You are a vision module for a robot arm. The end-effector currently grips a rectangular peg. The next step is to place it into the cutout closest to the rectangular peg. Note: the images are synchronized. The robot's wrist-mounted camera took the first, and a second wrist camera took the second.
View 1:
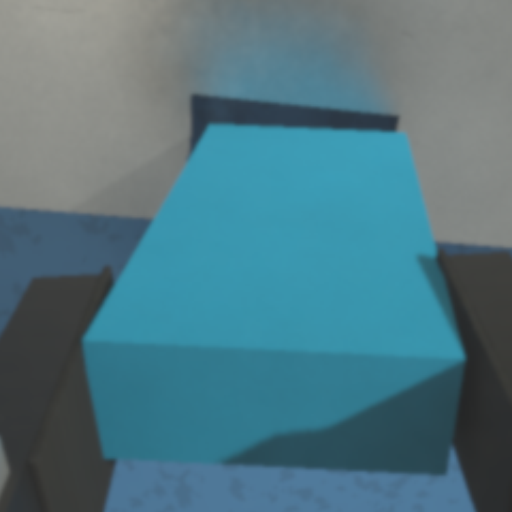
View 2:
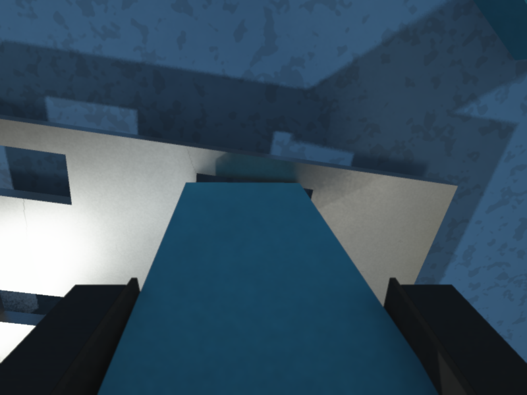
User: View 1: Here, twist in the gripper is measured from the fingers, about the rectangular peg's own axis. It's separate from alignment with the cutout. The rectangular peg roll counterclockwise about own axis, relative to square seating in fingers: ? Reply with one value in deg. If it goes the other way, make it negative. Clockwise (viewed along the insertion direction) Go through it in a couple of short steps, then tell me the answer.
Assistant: Across its tip, its midline runs from [211, 162] to [402, 170]
Square in the fingers, that would run from [211, 166] to [403, 166]
So it's rolled about 3° clockwise
Answer: -3

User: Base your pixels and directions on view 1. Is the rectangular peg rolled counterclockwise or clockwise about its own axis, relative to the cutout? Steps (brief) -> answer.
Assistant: Across its tip, its midline runs from [211, 162] to [402, 170]
Matched to the cutout, that would run from [211, 153] to [401, 179]
So it's rolled about 6° counterclockwise
Answer: counterclockwise

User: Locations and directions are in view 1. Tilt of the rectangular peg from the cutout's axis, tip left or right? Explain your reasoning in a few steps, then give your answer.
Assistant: Tip at [306, 166]
50 mm back along its center line: [287, 306]
If it were straight, that would be at [331, 313]
The difference has a component of 42.6 px left
At about 7.58 px/mm, that's 42.6 / 7.58 = 5.6 mm
Its tail end leans asin(5.6 / 50) = 6° that way, so its tip points right
Answer: right

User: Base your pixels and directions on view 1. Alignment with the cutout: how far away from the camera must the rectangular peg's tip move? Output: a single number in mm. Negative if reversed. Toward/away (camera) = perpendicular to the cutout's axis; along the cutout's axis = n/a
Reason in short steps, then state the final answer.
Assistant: View 1: tip at [306, 166], cutout at [291, 149]
View 2: tip at [243, 203], cutout at [252, 205]
Let g be the gap along the axis, d the offset away from view 1's camera, and s the offset to the right in view 1
s ≈ 2.5 mm
In view 1 it looks 3.7 mm out along the axis: 0.37 g + 0.93 d - 0.02 s = 3.7
In view 2 it looks -0.4 mm out along the axis: 0.41 g - 0.89 d + 0.19 s = -0.4
Solving: g = 3.6 mm, d = 2.6 mm
Answer: -2.6

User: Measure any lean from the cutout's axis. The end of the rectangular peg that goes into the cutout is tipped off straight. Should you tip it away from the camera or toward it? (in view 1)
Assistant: toward

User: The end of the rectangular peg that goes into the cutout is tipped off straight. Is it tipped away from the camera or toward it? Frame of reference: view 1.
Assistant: away

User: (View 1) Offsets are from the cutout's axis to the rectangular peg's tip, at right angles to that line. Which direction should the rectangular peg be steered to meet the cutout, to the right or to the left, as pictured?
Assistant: It should be steered to the left.

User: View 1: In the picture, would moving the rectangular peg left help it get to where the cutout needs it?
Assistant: Yes
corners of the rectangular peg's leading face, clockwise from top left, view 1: [209, 124], [406, 132], [399, 206], [212, 198]
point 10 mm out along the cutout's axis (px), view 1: [294, 169]
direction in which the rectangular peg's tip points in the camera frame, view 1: [0.03, -0.42, 0.91]
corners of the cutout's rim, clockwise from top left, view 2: [196, 173], [313, 189], [302, 235], [193, 221]
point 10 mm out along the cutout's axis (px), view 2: [250, 218]
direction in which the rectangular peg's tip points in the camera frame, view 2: [-0.12, -0.40, 0.91]
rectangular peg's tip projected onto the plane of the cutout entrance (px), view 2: [244, 199]
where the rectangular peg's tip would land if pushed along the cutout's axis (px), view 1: [305, 159]

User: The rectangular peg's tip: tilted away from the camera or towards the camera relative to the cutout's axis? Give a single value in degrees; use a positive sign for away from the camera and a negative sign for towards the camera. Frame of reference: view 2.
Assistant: -1

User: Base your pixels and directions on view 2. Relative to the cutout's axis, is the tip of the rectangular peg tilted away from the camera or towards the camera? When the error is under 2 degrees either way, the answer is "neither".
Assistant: neither
